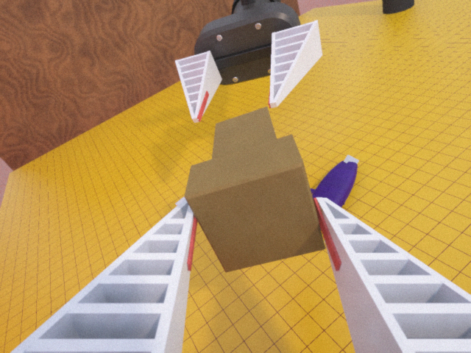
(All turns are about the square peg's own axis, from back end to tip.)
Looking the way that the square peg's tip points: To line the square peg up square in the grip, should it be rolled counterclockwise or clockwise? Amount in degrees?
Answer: 19.7° clockwise
